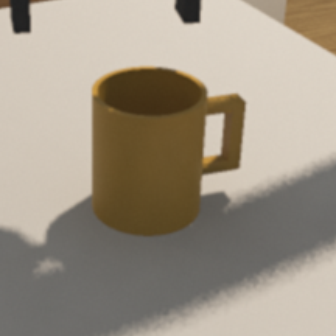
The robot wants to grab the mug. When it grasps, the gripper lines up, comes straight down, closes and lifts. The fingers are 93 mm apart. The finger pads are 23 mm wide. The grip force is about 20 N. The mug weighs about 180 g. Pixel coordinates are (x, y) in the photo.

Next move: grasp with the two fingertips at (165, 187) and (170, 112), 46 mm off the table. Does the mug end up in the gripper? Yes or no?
Yes
